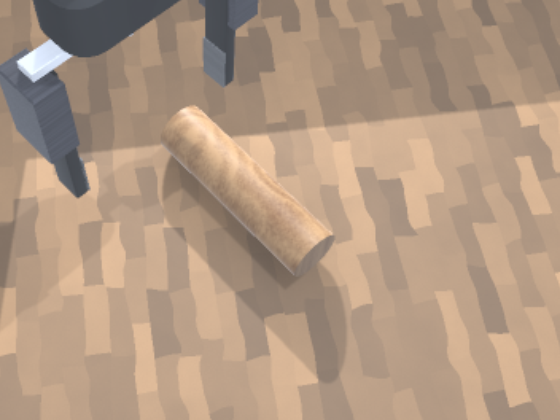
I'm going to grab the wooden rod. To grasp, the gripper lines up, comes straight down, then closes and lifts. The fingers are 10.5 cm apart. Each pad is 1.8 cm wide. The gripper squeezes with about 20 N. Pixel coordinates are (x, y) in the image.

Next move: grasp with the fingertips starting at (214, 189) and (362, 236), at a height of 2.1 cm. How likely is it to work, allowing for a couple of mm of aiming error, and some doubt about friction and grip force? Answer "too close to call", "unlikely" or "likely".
unlikely
